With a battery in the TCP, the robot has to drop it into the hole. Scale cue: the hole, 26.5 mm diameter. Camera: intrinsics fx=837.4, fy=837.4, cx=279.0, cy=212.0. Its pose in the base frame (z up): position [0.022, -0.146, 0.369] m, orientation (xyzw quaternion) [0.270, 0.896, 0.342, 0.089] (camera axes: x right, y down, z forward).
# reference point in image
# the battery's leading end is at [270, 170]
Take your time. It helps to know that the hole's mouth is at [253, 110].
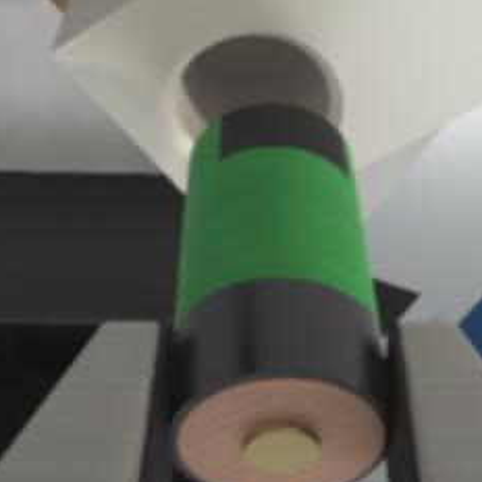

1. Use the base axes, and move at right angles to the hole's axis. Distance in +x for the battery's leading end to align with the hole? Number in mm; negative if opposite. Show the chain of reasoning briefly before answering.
Move right ≈ -2.7 mm, along [-0.84, 0.55, 0.00]
Move away from the camera ≈ -2.3 mm, along [0.55, 0.84, 0.00]
x: -2.7 × -0.84 + -2.3 × 0.55 = 1.0 mm
Final answer: +1.0

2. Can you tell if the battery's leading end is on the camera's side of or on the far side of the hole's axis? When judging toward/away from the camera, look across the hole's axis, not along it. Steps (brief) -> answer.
Tip at [270, 170], hole at [253, 110]
Gap along the axis ≈ 13.2 mm
Pushed straight in, it lands at [269, 121]
Its miss has a component of 11.4 px away from the camera
Scale that way ≈ 4.89 px/mm
Offset = 11.4 / 4.89 = 2.3 mm
Final answer: far side

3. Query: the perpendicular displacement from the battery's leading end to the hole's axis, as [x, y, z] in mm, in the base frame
[1.0, -3.4, 0.0]

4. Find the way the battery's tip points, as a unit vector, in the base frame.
[0.01, 0.00, -1.00]

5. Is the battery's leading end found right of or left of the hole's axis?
right

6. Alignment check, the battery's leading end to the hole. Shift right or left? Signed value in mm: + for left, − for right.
+2.7

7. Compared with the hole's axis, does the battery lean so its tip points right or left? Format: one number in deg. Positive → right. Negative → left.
0

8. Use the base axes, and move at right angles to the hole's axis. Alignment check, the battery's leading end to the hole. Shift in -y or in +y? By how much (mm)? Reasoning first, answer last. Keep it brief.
Move right ≈ -2.7 mm, along [-0.84, 0.55, 0.00]
Move away from the camera ≈ -2.3 mm, along [0.55, 0.84, 0.00]
y: -2.7 × 0.55 + -2.3 × 0.84 = -3.4 mm
Final answer: -y, 3.4 mm
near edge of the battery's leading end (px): [270, 101]
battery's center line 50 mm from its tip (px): [281, 443]
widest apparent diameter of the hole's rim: 157 px
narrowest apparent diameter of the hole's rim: 130 px
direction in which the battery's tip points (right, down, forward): [-0.03, -0.66, 0.75]
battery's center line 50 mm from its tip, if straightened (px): [278, 444]
